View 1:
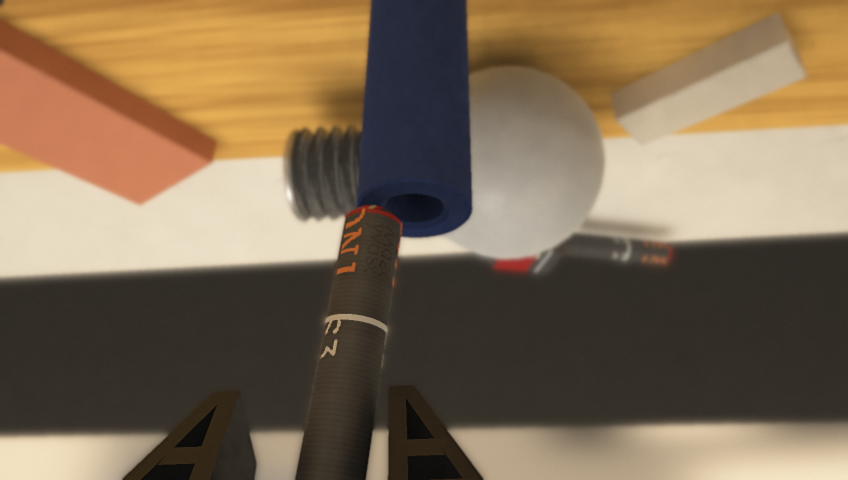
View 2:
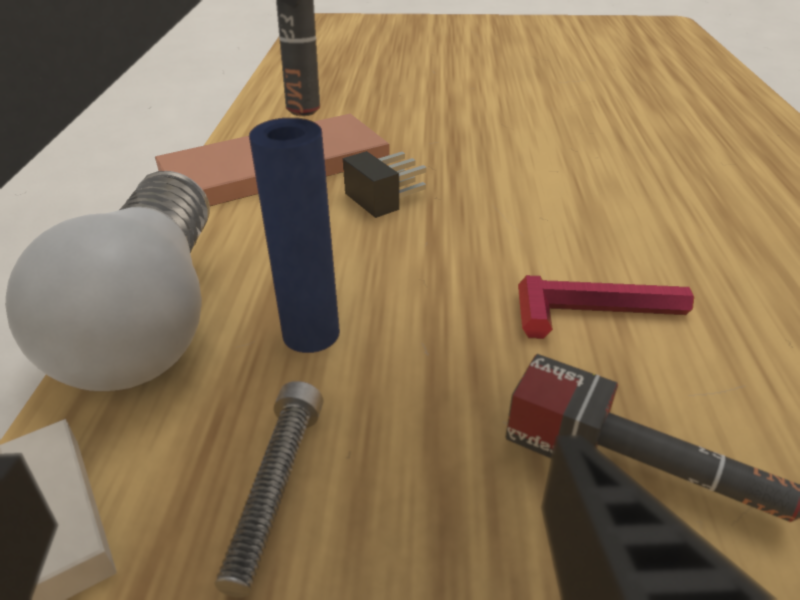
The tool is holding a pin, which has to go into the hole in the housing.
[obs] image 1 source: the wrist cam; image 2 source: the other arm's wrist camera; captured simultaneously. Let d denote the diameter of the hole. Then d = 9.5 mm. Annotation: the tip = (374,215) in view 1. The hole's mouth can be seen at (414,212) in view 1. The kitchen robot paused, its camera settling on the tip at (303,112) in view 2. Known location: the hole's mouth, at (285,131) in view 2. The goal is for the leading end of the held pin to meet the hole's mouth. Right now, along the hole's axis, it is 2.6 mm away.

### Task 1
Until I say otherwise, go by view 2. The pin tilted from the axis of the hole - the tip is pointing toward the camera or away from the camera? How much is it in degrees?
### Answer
Toward, 5°
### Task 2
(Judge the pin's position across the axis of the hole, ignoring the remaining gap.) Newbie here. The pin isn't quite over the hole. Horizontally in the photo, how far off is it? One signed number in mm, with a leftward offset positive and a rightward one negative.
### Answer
-5 mm
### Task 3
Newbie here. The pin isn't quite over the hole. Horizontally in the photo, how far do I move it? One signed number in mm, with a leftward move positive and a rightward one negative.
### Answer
+5 mm
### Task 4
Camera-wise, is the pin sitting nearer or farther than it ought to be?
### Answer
farther
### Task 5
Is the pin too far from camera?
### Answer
Yes
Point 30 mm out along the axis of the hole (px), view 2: (269,4)
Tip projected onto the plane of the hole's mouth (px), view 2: (304,122)
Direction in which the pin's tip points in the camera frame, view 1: [0.11, -0.88, 0.47]
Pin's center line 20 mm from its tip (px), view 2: (297,30)
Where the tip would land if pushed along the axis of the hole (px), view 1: (375,200)
